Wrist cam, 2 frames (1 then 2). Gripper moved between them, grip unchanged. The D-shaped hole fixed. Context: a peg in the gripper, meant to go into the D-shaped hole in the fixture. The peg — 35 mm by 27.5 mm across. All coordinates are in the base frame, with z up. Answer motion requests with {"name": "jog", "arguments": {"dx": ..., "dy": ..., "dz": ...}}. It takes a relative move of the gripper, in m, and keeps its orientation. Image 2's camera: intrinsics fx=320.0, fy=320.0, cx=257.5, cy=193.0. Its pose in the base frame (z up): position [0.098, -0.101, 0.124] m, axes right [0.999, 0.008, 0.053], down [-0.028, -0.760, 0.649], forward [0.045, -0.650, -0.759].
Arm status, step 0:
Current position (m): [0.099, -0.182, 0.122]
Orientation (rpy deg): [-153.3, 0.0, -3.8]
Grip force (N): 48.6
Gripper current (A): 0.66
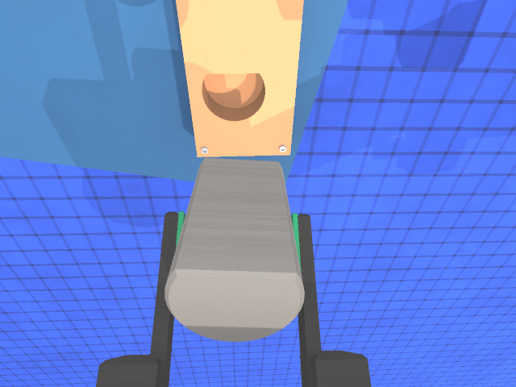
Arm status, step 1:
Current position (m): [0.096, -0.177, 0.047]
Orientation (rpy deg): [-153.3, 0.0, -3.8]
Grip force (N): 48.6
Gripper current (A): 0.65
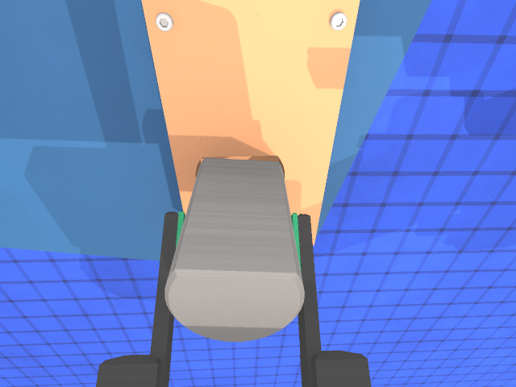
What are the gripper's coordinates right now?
[0.096, -0.177, 0.047]
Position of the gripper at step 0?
[0.099, -0.182, 0.122]
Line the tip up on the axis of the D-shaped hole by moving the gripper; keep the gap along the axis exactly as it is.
{"name": "jog", "arguments": {"dx": 0.000, "dy": 0.000, "dz": 0.000}}
